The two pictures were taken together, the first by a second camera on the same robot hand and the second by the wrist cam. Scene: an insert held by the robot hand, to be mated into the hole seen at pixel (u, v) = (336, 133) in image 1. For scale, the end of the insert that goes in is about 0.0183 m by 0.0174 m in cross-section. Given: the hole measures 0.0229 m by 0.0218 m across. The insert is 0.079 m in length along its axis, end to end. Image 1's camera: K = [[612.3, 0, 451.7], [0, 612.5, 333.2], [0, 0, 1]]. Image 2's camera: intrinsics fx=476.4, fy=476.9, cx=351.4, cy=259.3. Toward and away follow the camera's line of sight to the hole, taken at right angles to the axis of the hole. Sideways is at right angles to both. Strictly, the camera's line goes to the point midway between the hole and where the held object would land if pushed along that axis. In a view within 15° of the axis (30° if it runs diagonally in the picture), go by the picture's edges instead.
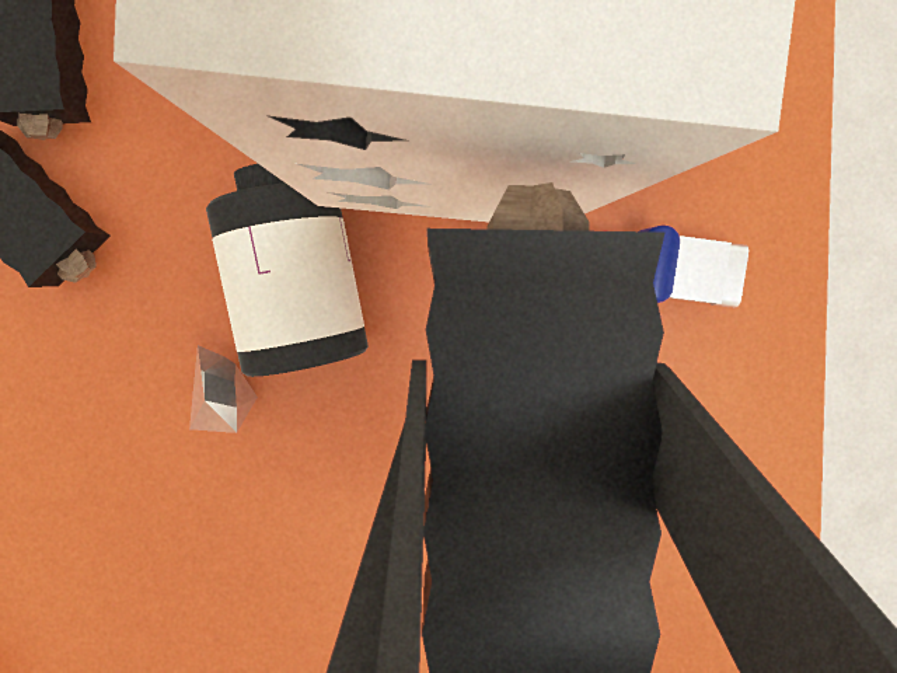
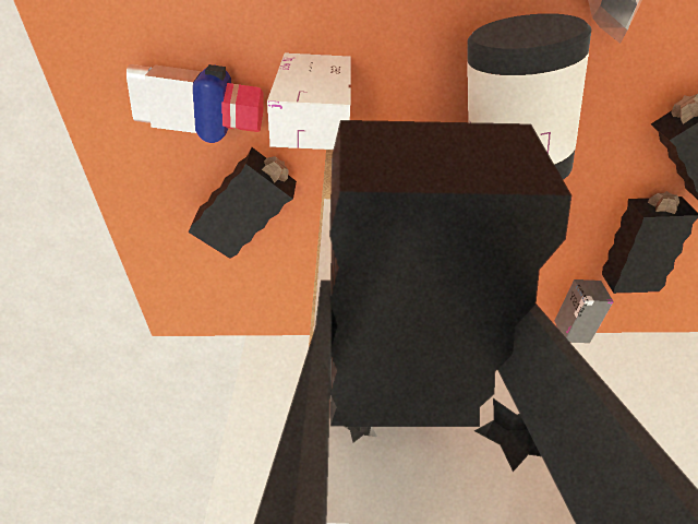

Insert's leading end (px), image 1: [534, 190]
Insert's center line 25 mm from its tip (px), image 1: [533, 334]
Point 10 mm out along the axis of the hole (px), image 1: [331, 195]
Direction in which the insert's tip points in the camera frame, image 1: [0.01, -1.00, 0.00]
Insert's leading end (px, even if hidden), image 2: [397, 402]
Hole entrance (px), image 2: [515, 433]
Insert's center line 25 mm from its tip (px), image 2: [408, 349]
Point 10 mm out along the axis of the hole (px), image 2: [527, 413]
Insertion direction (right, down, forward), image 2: [-0.10, 0.77, 0.63]
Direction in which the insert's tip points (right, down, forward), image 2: [-0.03, 0.72, 0.70]
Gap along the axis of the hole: 5.3 mm
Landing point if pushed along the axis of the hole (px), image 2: [394, 413]
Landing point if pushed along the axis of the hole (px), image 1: [538, 159]
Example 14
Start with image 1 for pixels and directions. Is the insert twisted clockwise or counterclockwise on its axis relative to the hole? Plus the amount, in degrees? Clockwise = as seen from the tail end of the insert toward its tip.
1 degree counterclockwise
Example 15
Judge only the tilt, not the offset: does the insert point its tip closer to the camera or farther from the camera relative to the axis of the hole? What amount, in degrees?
5 degrees farther
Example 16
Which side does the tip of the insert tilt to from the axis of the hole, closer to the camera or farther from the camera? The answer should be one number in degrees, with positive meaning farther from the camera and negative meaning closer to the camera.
5
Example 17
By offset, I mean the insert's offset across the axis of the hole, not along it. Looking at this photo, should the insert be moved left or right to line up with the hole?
It should be moved left.
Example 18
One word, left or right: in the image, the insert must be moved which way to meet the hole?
left
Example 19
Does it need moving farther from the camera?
No.
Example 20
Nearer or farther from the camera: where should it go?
nearer
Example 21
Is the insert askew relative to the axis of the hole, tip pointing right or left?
Left
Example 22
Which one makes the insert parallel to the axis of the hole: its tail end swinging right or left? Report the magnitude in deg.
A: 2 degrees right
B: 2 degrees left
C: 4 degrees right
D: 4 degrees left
D
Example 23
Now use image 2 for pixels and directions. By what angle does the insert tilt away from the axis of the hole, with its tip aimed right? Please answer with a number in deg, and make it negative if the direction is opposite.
1
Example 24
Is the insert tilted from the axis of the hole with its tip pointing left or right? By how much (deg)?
1 degree right
